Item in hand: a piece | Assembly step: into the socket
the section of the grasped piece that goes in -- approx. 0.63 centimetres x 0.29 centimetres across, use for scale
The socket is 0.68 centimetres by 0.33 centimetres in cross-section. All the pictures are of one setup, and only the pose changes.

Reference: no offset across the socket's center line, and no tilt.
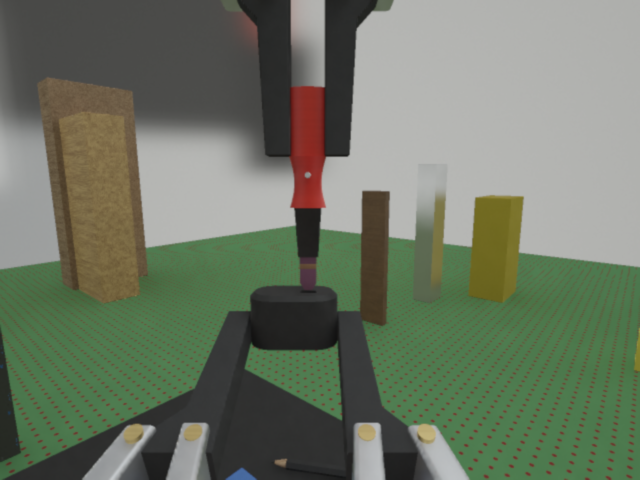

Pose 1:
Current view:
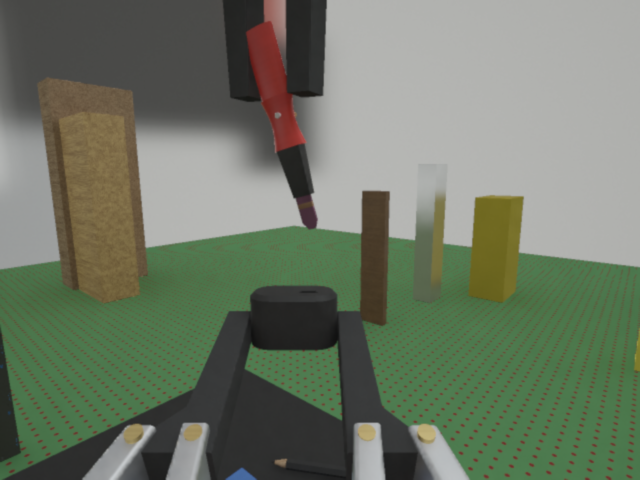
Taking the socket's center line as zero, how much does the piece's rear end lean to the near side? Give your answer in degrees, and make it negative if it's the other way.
0
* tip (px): (313, 228)

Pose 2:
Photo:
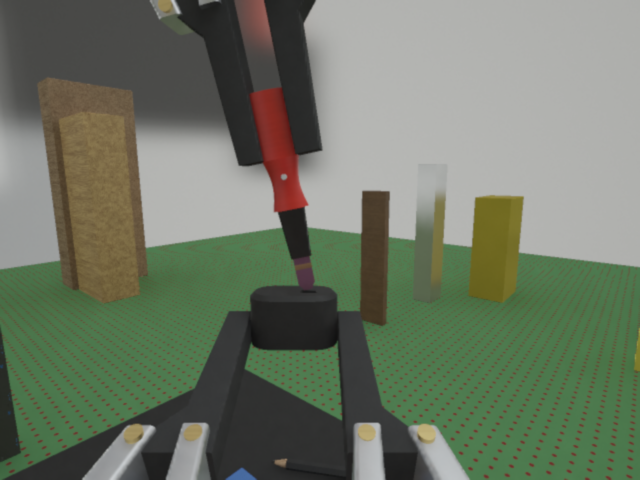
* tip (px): (308, 289)

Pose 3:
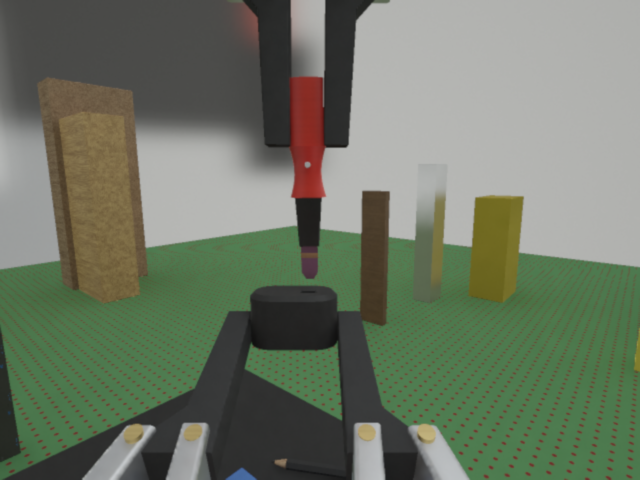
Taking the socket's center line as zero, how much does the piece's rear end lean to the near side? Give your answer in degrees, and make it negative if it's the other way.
0
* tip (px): (310, 278)

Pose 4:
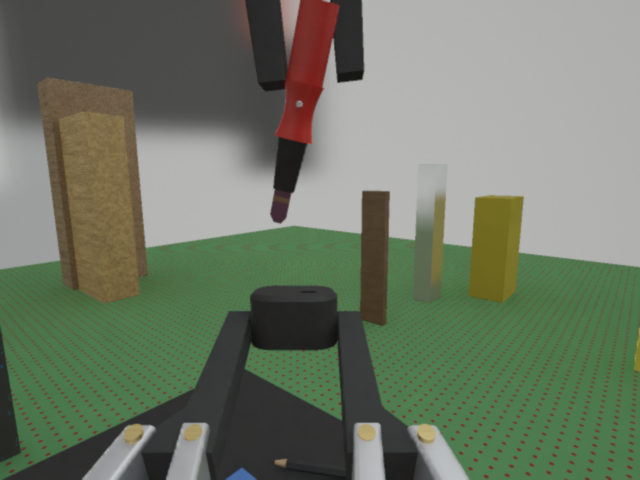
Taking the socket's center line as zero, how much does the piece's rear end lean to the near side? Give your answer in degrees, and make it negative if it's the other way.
13
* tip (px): (277, 222)
